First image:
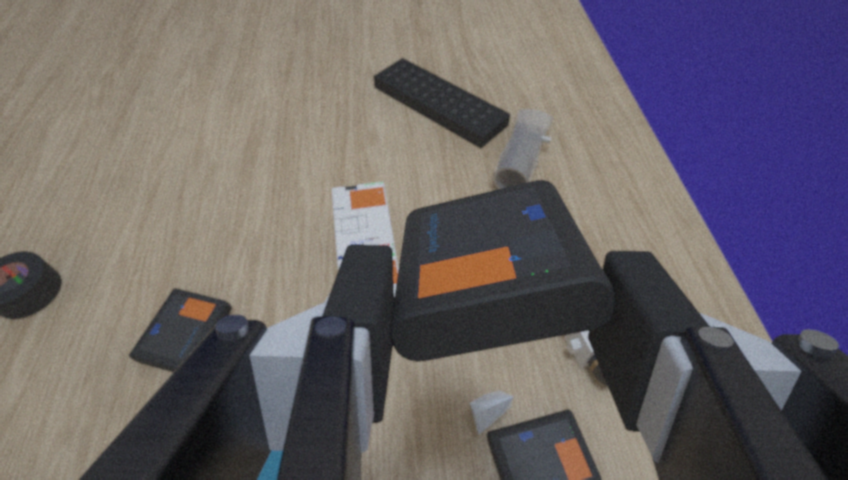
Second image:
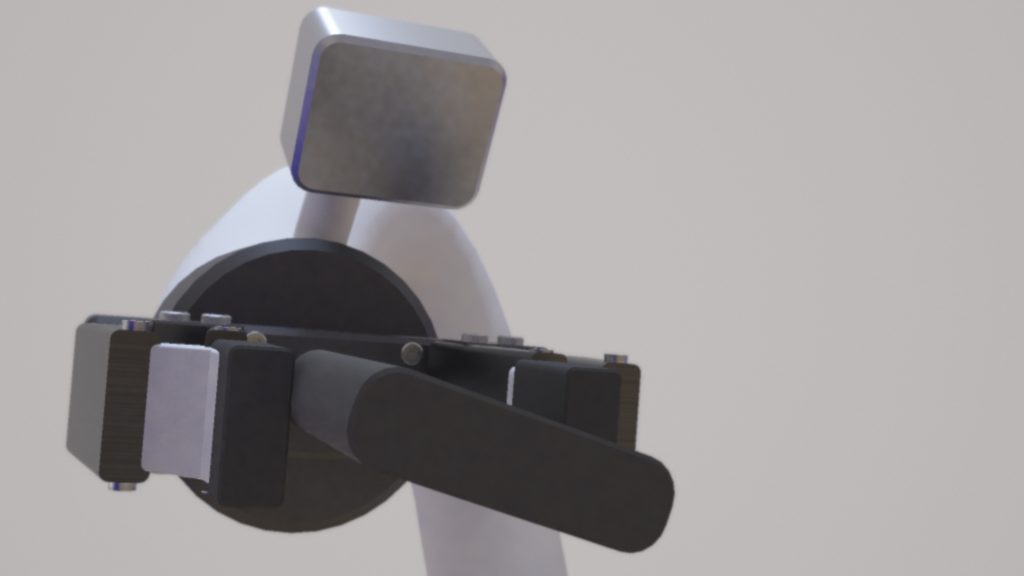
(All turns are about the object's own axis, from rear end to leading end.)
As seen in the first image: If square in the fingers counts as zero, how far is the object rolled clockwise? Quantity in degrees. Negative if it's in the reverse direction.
-16
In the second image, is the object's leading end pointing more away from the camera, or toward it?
toward
